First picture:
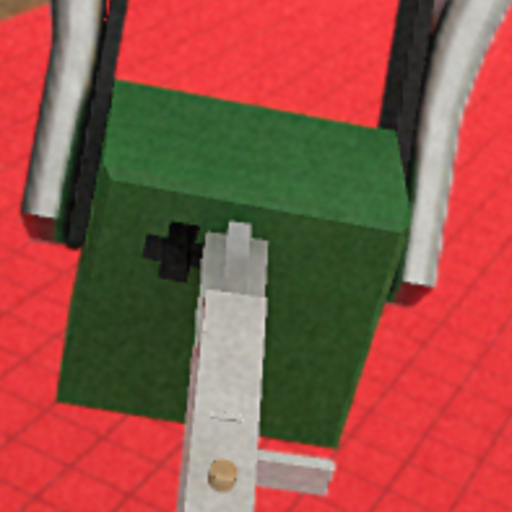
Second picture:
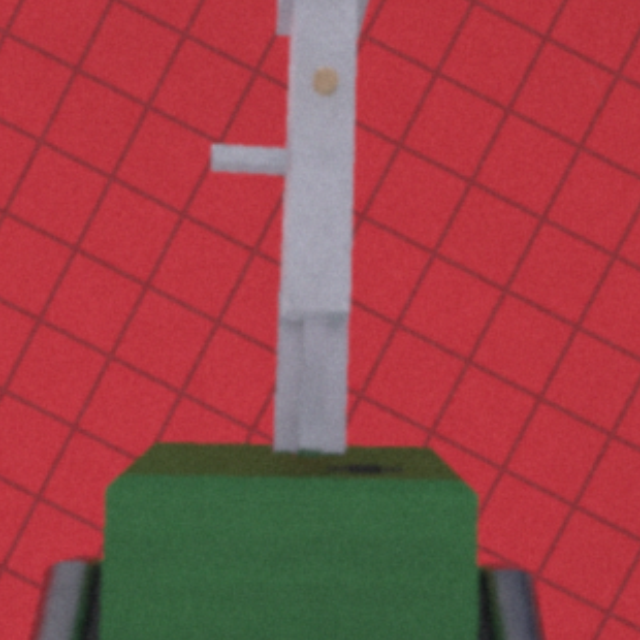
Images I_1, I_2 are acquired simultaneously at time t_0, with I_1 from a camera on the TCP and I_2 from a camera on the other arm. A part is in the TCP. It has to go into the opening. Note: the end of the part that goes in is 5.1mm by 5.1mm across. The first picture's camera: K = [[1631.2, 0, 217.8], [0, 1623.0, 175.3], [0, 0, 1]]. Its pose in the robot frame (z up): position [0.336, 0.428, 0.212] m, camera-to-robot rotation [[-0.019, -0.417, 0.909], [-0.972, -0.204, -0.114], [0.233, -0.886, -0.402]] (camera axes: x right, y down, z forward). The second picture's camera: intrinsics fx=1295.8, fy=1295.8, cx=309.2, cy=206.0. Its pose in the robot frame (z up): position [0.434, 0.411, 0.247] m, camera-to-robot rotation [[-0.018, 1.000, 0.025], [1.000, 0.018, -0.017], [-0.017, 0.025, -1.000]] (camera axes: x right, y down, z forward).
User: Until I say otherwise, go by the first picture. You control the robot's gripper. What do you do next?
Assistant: Tilt the part's rear end 3° right and 12° to the near side, pivoting on its tip. Roll it 3° clockwise, as seen from its rear end. Shift the part 4.7 mm left and 1.9 mm to the far side. Then slide it straight in.
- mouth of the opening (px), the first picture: [178, 252]
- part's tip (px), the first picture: [235, 243]
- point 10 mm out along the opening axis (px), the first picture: [175, 323]
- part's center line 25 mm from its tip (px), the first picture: [214, 495]
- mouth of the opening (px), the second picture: [365, 469]
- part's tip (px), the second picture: [308, 452]
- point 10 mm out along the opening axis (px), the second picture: [367, 333]
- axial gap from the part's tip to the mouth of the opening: 1.4 mm
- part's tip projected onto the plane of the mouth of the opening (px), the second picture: [308, 472]
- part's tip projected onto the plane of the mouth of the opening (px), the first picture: [235, 233]
